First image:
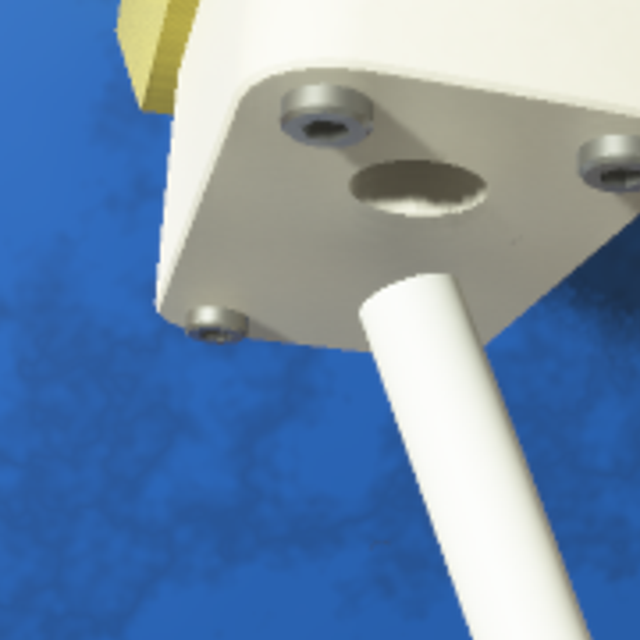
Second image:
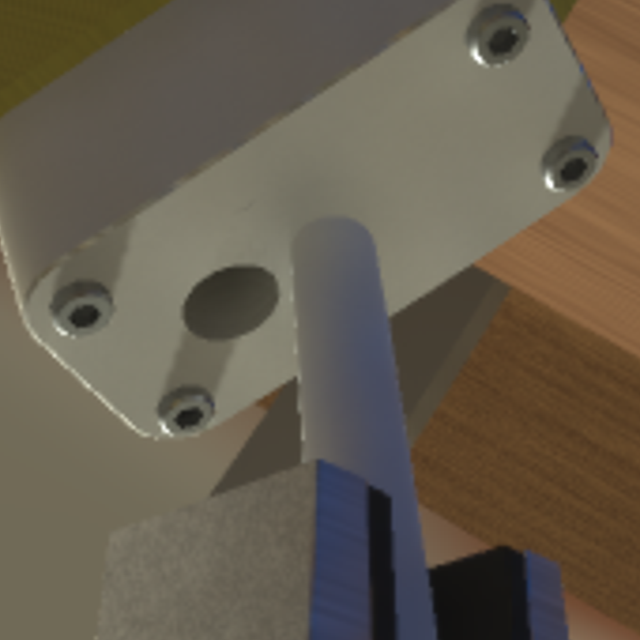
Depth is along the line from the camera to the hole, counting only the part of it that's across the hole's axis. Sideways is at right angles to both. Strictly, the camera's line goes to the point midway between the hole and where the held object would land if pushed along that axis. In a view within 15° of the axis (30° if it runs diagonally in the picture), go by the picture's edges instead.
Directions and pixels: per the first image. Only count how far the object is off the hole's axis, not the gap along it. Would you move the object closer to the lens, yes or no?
Yes
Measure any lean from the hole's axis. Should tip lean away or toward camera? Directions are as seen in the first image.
toward
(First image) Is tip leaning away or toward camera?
away
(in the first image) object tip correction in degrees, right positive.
21
